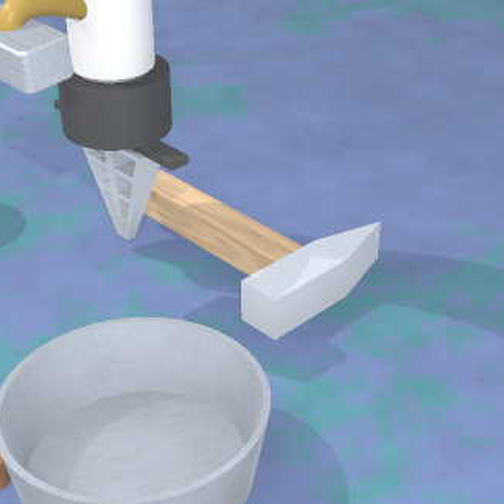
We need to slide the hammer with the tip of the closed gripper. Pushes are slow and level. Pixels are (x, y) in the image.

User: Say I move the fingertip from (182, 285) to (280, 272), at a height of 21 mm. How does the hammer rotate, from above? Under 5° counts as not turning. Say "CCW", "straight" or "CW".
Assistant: CCW
